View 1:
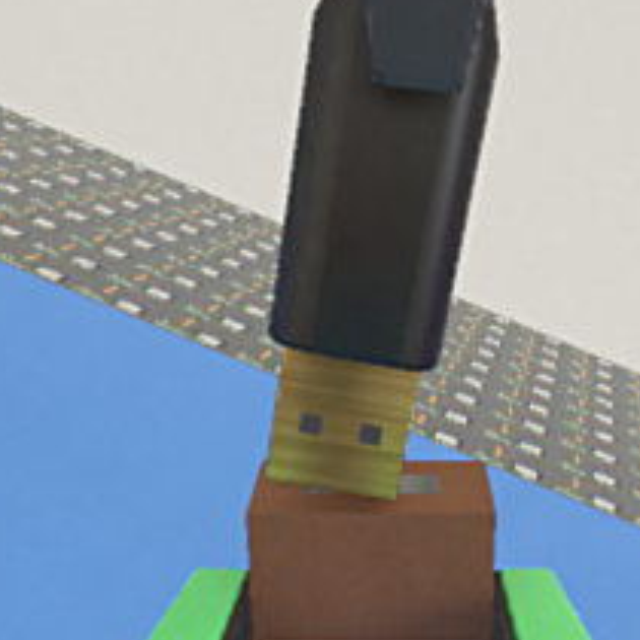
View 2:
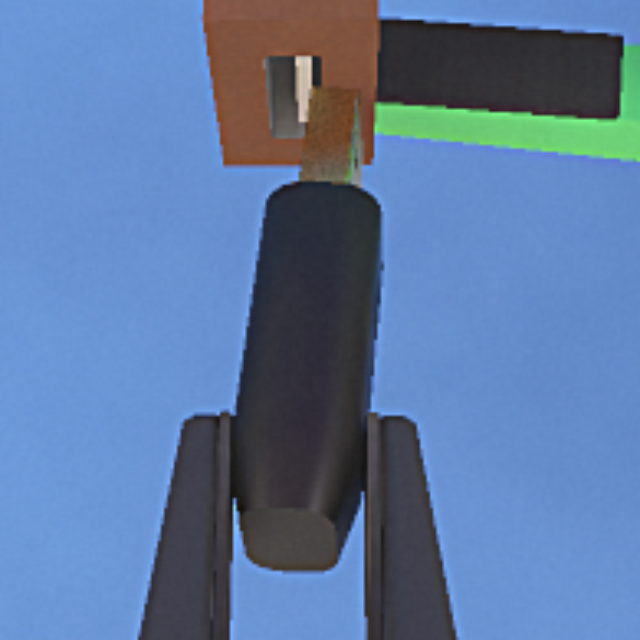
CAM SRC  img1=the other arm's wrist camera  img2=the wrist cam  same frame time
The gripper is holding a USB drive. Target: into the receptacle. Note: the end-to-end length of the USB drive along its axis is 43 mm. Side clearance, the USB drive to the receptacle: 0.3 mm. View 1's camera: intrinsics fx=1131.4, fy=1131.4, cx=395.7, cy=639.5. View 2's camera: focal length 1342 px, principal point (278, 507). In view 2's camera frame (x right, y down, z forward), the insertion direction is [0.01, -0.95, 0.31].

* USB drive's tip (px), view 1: (330, 485)
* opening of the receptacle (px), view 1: (372, 484)
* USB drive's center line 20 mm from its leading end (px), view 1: (368, 257)
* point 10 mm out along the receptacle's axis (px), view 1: (371, 379)
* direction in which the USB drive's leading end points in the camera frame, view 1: [-0.18, 0.91, 0.37]
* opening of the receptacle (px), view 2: (294, 98)
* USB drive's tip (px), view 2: (337, 134)
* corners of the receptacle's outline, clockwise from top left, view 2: (263, 56), (321, 55), (323, 137), (270, 138)
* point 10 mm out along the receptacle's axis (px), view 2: (294, 195)
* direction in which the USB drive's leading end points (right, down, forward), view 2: [0.11, -0.88, 0.47]
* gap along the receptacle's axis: 1.4 mm
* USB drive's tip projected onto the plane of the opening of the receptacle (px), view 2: (337, 121)
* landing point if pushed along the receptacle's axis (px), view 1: (330, 499)
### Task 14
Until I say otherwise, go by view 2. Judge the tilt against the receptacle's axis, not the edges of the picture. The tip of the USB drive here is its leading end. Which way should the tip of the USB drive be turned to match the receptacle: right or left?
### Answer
Left
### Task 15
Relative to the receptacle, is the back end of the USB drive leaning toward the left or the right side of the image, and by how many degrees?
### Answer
Toward the left side, 6 degrees
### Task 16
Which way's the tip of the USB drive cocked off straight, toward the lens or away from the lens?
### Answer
Away
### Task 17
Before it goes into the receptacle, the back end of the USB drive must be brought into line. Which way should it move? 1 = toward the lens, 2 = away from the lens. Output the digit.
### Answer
2
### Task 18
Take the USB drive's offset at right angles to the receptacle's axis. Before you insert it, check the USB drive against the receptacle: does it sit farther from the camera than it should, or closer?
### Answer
Farther
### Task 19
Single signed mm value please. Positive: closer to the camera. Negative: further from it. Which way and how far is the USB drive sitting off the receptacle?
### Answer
-3.7
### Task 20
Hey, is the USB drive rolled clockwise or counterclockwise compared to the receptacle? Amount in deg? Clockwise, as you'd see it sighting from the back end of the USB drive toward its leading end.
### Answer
3° counterclockwise
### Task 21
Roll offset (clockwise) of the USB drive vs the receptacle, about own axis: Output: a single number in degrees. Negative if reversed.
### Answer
-3
